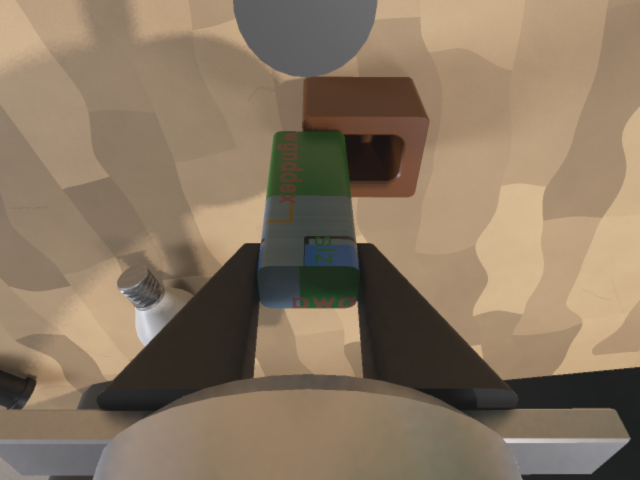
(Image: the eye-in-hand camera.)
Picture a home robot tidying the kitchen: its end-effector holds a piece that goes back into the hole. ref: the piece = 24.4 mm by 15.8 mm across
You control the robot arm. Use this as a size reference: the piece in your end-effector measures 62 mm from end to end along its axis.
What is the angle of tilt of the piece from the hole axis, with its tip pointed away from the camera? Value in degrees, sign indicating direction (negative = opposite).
0
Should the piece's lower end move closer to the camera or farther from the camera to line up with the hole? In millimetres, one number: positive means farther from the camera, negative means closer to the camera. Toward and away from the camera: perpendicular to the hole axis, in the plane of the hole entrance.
6.1
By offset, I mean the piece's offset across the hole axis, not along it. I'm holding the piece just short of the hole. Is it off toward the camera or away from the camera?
It's off toward the camera.
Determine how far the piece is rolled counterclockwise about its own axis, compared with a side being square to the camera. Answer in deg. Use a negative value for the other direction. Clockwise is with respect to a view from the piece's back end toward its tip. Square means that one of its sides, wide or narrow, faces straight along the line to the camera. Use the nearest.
0
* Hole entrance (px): [362, 159]
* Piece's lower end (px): [308, 151]
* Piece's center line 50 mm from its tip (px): [308, 253]
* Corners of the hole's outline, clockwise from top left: [323, 135], [405, 135], [397, 182], [322, 182]
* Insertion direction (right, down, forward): [-0.01, -0.68, 0.73]
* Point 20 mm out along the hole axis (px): [367, 194]
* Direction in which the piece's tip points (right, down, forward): [-0.01, -0.69, 0.73]
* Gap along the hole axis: 1.1 mm
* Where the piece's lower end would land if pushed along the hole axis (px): [308, 150]
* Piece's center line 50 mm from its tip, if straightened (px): [308, 252]
